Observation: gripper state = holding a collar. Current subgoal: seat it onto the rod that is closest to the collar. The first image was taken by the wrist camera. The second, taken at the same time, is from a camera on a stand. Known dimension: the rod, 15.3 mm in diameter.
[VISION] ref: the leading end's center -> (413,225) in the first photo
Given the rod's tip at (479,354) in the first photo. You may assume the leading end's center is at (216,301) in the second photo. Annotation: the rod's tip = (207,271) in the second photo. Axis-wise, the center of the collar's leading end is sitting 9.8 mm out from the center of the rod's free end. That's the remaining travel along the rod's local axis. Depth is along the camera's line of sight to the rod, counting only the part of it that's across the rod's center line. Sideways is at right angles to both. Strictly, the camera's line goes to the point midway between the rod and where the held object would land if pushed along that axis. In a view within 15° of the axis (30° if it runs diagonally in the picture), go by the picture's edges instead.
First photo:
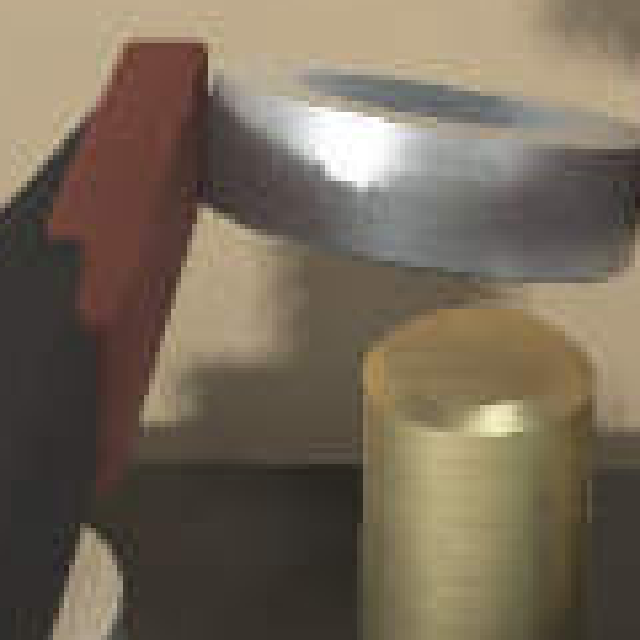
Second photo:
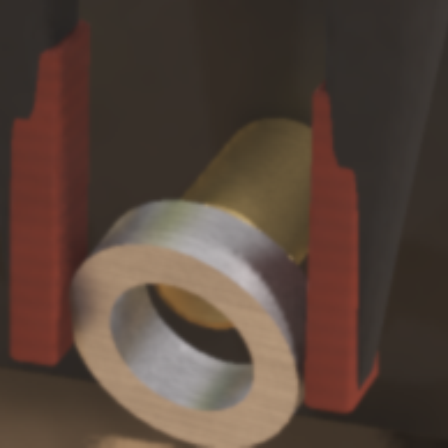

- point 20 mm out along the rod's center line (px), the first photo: (485,68)
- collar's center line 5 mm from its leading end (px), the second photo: (194,330)
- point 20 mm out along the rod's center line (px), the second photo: (146,347)
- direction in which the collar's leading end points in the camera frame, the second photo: [0.36, -0.54, 0.76]
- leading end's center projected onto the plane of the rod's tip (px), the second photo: (245,264)
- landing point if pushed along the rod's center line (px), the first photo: (411,364)
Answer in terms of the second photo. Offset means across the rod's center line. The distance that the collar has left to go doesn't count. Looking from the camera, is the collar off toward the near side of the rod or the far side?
Near side
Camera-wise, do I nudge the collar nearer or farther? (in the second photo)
farther
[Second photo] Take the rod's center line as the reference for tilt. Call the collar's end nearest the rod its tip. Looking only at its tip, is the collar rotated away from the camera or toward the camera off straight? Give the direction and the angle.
Toward the camera, 17.8°
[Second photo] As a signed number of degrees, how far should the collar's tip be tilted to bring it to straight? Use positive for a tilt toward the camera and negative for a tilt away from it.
-17.8°
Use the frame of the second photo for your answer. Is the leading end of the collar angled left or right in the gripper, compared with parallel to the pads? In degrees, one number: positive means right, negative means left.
8.7
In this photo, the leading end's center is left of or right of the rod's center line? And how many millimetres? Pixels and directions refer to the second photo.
2.8 mm right
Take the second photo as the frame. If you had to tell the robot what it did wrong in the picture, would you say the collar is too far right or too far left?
I'd say it's too far right.
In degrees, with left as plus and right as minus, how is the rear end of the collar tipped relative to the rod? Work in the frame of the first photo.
-8.8°
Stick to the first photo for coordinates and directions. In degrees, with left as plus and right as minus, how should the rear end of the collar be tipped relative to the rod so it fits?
+8.8°
